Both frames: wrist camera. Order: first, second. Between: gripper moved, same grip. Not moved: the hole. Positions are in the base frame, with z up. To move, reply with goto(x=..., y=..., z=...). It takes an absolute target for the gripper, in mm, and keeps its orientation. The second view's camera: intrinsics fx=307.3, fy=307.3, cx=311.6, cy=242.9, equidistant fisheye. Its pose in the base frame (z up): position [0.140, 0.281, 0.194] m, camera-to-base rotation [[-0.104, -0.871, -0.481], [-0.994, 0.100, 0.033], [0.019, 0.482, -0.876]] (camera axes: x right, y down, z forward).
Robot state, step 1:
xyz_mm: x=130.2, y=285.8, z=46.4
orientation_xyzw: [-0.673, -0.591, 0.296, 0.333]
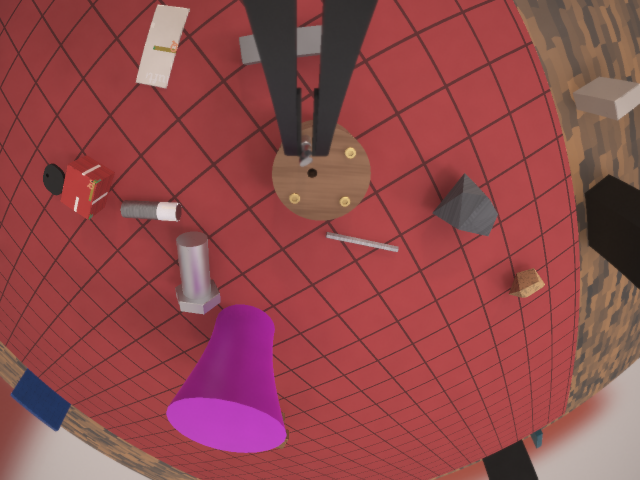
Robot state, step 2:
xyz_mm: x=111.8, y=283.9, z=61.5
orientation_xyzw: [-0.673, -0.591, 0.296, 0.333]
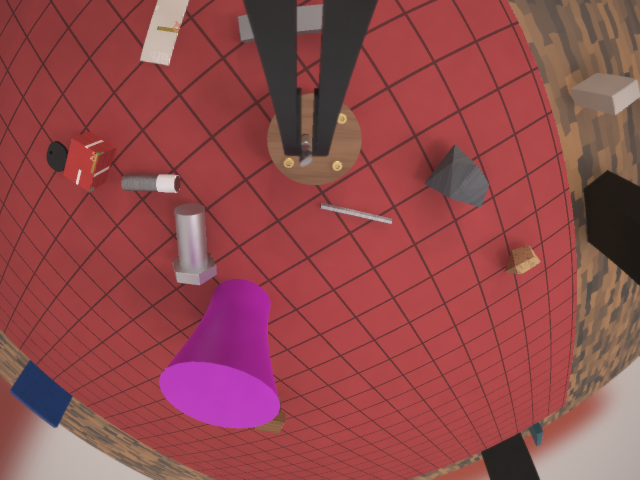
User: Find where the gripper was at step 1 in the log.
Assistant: x=130.2, y=285.8, z=46.4
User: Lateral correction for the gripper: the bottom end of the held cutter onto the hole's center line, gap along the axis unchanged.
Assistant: goto(x=109.5, y=284.4, z=61.5)
